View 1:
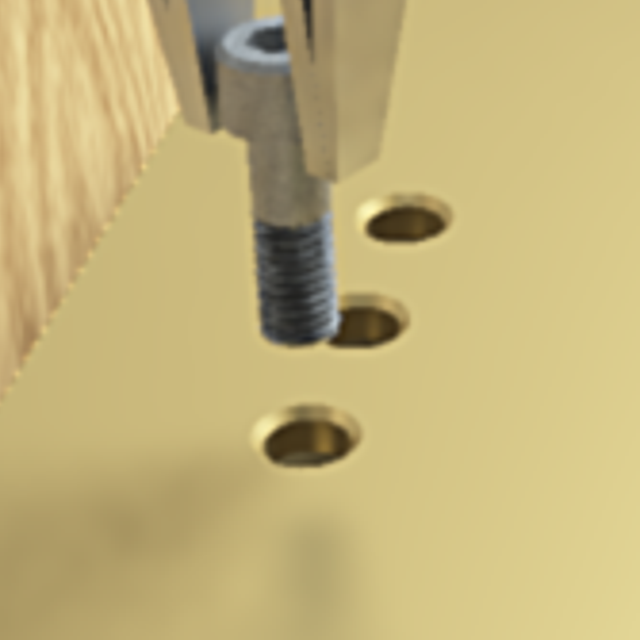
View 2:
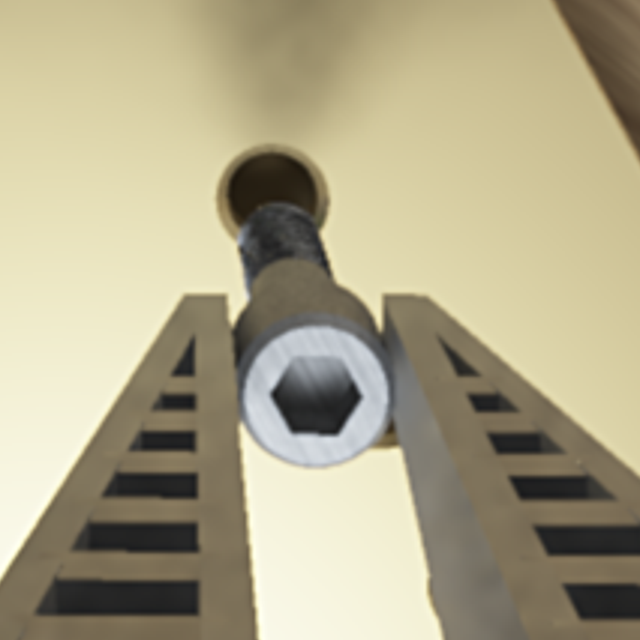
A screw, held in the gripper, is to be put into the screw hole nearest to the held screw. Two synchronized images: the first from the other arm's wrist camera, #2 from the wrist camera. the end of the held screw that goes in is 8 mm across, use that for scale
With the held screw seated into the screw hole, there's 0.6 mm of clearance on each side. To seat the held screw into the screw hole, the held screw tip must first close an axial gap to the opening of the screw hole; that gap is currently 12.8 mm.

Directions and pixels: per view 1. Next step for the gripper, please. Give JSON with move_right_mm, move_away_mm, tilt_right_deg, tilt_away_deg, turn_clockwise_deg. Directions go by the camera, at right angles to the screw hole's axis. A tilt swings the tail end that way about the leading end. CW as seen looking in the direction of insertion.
{"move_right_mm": 0.0, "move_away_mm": 0.0, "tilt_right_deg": 0, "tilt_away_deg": -3, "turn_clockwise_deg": 0}
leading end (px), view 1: (299, 330)
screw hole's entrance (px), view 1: (306, 435)
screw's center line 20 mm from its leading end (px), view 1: (287, 145)
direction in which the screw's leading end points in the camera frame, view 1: [0.07, 0.83, 0.56]
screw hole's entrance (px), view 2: (272, 200)
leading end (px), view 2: (279, 243)
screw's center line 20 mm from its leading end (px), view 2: (301, 335)
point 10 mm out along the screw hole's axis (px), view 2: (277, 233)
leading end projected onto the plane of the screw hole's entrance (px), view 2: (272, 200)
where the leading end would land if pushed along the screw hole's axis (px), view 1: (306, 435)
